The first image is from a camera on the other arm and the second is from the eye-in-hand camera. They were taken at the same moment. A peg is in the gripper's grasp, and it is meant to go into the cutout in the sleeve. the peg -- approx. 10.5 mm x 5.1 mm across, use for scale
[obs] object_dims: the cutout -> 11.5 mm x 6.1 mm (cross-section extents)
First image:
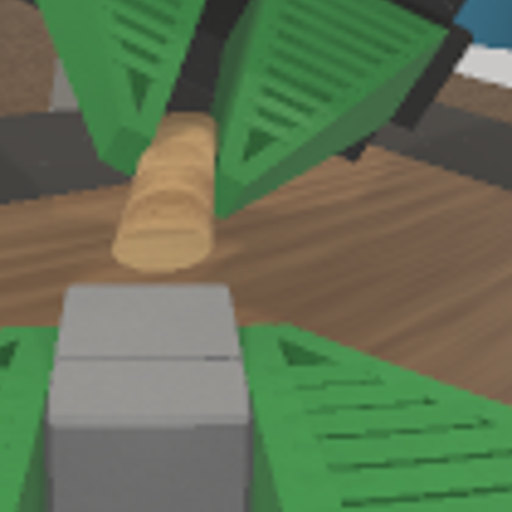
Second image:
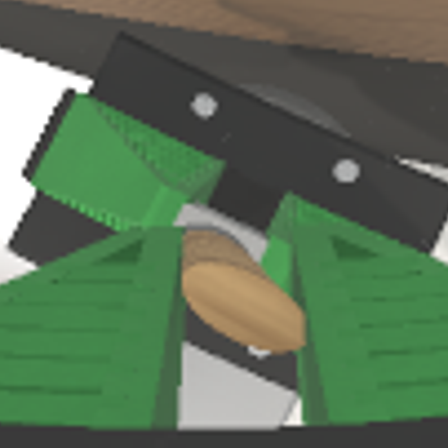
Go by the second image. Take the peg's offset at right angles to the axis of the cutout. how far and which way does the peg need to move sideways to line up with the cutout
2 mm left
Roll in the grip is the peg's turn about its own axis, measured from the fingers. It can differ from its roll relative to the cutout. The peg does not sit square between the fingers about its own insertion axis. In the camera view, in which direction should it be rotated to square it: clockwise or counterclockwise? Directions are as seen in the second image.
Counterclockwise
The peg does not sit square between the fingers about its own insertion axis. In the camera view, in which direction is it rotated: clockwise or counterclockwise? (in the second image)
Clockwise
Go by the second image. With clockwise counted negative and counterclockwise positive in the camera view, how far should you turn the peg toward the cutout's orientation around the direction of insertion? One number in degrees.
+4°
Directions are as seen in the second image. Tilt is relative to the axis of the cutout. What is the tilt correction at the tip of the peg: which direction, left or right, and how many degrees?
Right, 4°
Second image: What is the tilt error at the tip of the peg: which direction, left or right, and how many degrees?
Left, 4°
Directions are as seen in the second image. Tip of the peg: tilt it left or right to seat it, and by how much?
Right by 4°
